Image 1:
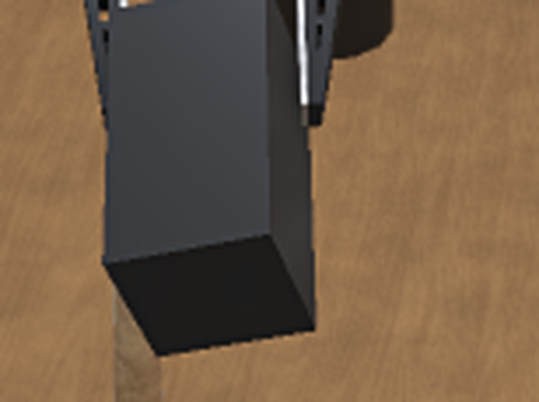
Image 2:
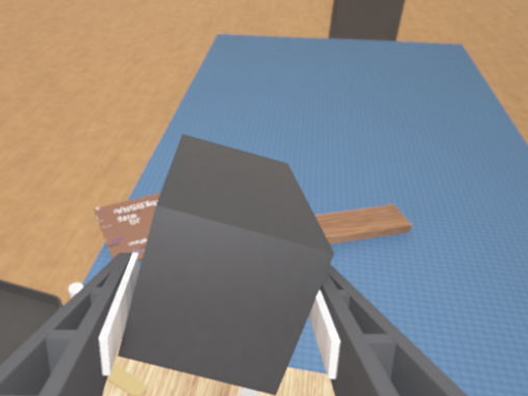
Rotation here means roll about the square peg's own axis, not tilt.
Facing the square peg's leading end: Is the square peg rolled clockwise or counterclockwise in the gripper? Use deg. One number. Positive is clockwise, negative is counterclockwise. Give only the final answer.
-15.8
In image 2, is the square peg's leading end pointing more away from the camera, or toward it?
Away
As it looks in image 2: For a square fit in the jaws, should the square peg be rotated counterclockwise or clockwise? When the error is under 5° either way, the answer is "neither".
Counterclockwise
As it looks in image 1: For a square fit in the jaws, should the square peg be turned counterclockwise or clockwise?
Clockwise
